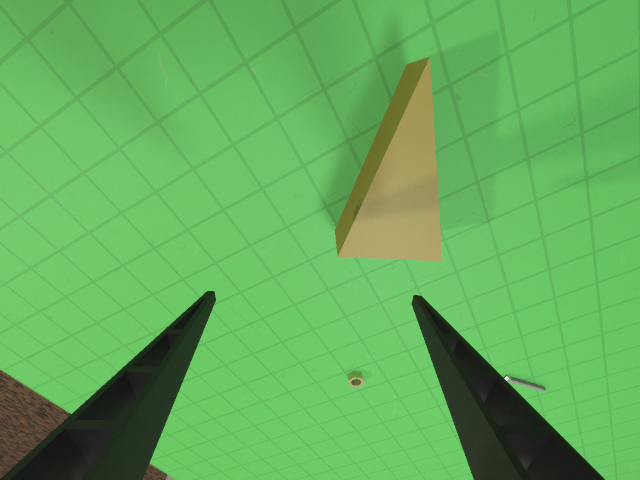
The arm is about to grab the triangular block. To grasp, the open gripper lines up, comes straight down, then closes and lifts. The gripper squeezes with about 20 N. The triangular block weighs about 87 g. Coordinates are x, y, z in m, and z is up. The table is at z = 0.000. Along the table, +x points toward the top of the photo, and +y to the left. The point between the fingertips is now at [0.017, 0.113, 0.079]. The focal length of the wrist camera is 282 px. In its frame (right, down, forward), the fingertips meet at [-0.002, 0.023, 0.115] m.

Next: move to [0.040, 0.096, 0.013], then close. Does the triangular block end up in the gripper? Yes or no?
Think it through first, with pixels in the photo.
Open fingertips: [275, 189] and [414, 193]
Their height above the table: 0.013 m
Way in: a finger hits the triangular block at [432, 210].
Answer: No

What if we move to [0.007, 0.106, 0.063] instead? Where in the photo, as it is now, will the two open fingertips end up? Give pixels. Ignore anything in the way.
[243, 292] and [413, 295]

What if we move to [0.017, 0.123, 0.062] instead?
[205, 272] and [380, 276]
